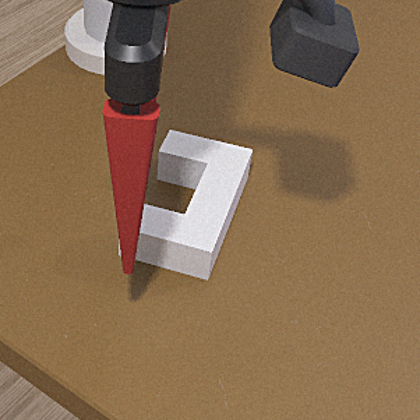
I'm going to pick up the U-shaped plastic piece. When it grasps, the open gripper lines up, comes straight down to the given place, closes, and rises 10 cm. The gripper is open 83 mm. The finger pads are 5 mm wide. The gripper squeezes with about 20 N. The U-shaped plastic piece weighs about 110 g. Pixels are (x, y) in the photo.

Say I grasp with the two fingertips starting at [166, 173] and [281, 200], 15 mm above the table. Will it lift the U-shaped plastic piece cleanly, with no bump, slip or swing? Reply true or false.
true
